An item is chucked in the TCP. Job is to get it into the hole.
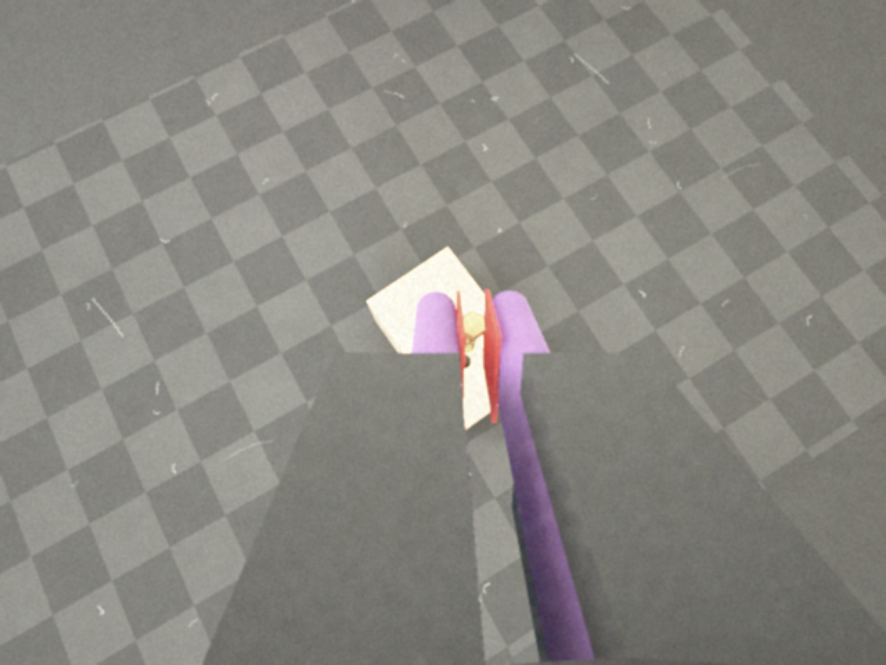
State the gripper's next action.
It's lined up and straight, so slide it straight in.
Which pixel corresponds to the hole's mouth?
[464, 361]
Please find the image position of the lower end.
[467, 346]
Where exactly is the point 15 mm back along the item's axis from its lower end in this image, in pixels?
[470, 335]
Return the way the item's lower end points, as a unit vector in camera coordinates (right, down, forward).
[0.00, 0.23, 0.97]
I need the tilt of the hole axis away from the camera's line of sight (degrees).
11
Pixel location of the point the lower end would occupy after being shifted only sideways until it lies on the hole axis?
[467, 347]
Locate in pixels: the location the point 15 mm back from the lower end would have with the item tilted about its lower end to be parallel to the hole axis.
[470, 335]
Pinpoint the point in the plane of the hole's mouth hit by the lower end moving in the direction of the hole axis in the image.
[464, 360]
